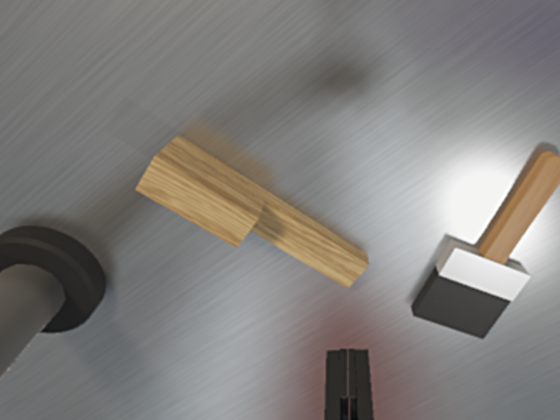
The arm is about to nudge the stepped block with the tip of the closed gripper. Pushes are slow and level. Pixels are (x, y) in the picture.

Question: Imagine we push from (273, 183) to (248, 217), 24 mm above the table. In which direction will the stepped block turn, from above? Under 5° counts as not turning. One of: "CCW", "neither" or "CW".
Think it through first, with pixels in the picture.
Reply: In the picture, it goes mostly down.
The center of mass is at (240, 207). Projected to the push's height, it's at (238, 212).
The push's line passes right of the center of mass.
Pushing down, right of the center of mass, turns it clockwise.
Answer: CW
